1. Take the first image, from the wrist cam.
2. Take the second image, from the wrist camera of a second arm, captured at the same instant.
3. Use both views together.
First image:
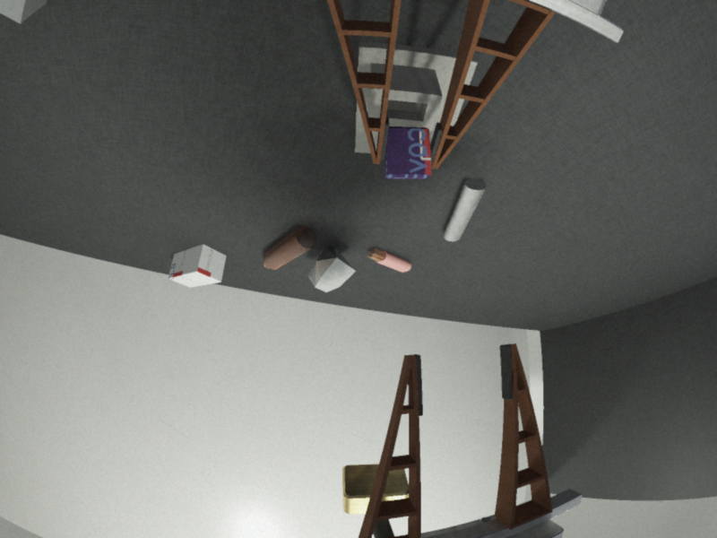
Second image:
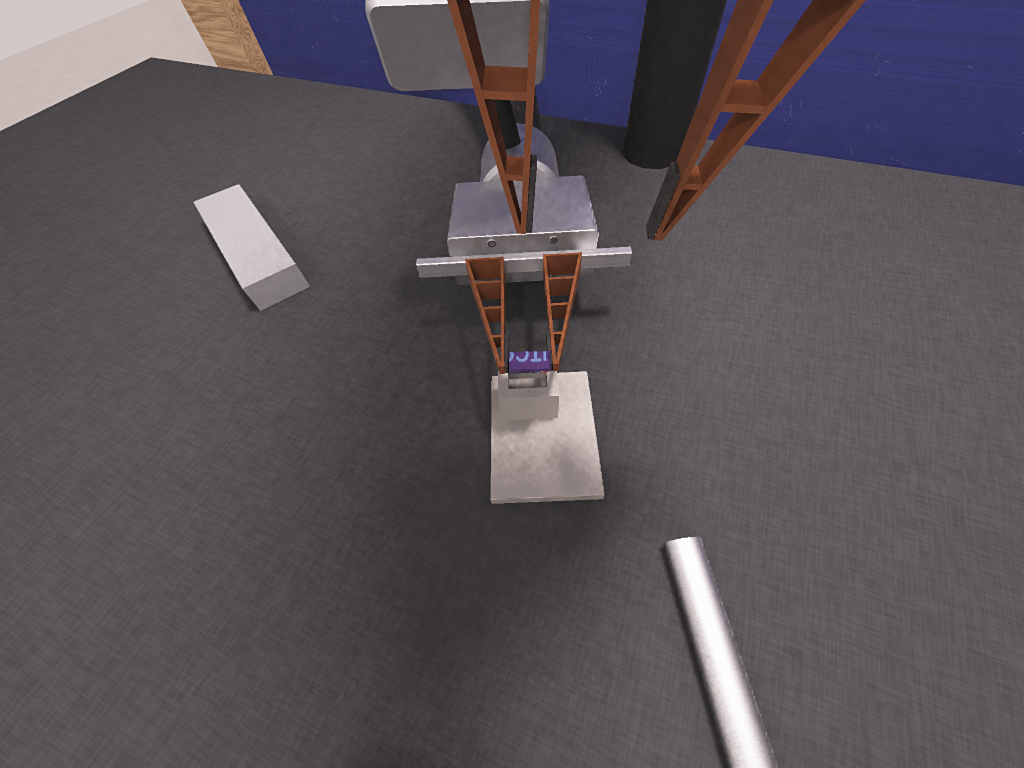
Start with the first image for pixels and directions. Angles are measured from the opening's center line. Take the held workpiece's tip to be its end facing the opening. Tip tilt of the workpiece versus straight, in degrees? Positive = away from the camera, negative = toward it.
-33°

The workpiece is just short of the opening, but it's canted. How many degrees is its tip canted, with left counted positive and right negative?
-3°
